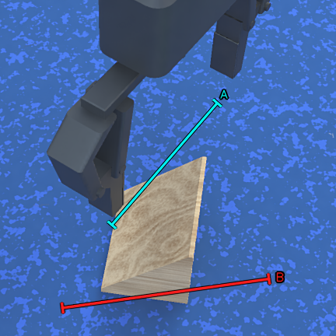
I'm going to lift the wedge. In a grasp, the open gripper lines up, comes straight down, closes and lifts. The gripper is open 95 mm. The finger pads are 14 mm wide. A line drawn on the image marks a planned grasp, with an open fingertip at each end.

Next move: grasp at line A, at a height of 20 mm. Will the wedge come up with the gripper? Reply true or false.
false
